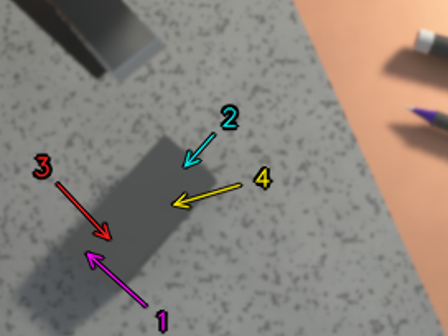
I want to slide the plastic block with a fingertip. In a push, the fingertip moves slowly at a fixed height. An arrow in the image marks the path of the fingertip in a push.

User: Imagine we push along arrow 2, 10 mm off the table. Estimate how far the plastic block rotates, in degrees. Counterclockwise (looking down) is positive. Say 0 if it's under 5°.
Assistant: 0
